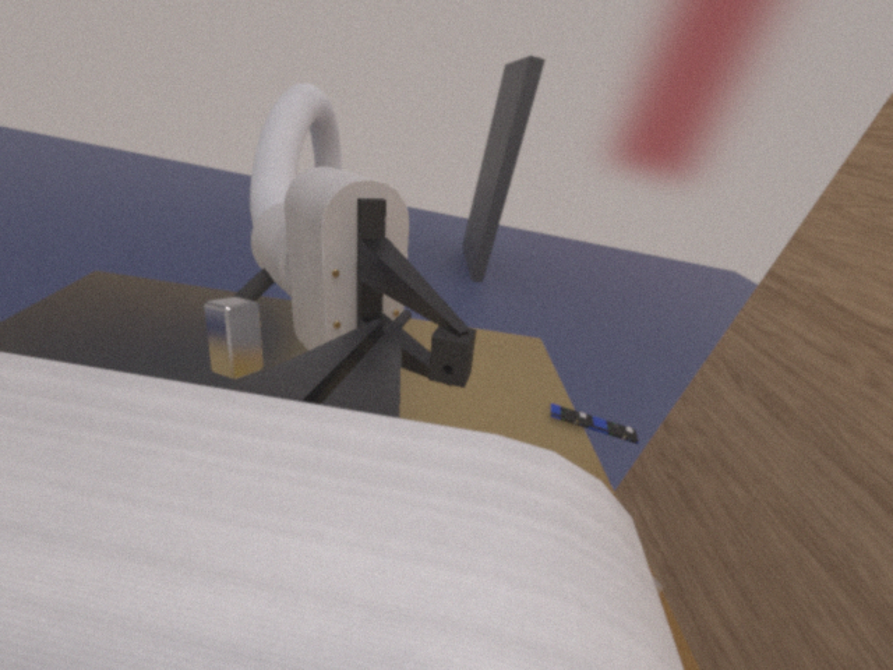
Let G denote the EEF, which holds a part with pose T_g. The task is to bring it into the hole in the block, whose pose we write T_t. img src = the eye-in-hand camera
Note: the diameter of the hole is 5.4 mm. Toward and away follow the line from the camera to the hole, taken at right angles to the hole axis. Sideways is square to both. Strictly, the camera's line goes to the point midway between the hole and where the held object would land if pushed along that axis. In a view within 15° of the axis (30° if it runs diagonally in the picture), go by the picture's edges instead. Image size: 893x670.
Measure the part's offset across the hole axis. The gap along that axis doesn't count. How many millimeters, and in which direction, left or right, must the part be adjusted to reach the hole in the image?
30.8 mm, right
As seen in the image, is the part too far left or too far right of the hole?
Too far left
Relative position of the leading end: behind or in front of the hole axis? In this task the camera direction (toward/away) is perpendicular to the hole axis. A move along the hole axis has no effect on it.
In front
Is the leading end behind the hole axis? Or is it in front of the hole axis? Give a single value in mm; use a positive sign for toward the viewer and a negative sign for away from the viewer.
+11.1
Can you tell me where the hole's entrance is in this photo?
[447, 369]
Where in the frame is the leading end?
[407, 314]
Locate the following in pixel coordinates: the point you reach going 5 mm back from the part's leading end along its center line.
[403, 318]
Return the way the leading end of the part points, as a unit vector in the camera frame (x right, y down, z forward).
[0.24, -0.41, 0.88]
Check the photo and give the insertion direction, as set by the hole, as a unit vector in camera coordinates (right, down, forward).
[0.27, -0.39, 0.88]
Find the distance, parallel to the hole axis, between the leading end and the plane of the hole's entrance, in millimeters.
0.9 mm
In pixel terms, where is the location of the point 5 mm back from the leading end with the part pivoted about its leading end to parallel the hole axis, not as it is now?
[403, 318]
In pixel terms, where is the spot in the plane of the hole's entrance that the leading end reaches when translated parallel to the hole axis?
[407, 313]
